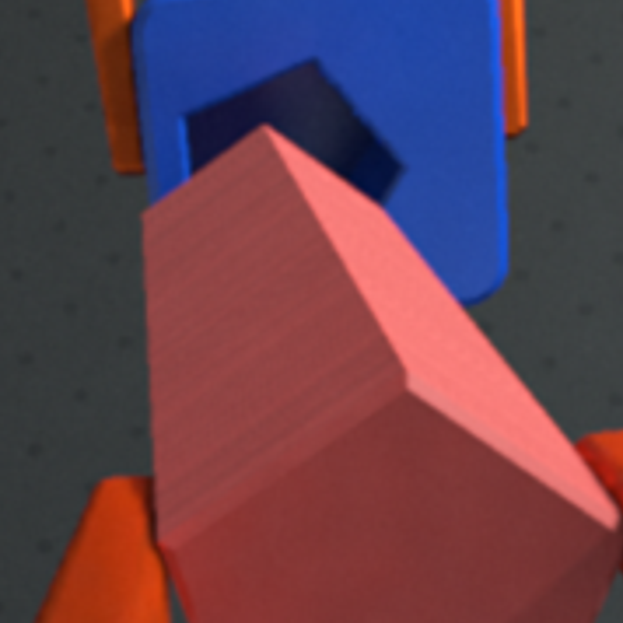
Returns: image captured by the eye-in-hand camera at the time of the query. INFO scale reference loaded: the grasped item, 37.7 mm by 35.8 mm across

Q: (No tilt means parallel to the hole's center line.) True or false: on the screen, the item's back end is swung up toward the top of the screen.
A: False

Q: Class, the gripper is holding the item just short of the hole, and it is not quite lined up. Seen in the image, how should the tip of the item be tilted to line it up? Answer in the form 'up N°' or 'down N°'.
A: down 2°

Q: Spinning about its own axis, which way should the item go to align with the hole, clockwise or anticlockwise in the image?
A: It should go clockwise.

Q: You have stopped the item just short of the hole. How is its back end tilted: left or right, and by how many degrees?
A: Right, 2°

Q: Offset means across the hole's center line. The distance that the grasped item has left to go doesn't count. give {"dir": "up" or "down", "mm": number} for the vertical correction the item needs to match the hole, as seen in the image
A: {"dir": "up", "mm": 5}

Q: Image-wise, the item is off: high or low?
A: Low

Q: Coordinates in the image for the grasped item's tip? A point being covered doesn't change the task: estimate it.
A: x=261, y=248

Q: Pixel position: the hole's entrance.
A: x=285, y=178

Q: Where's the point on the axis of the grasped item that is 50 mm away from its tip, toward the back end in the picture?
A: x=298, y=346

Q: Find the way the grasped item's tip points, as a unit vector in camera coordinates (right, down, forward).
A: [-0.05, -0.31, 0.95]

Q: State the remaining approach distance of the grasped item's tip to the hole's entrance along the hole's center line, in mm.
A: Hard to tell when looking along the axis: probably 33 to 61 mm. A look from the side would help.

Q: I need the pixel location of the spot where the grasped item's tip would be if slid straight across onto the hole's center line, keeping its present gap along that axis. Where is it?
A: x=302, y=220

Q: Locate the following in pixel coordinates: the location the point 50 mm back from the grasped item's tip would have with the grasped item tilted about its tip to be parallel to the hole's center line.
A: x=282, y=333

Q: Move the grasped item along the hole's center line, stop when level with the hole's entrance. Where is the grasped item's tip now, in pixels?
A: x=250, y=203

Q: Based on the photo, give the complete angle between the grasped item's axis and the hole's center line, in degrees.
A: 3 deg
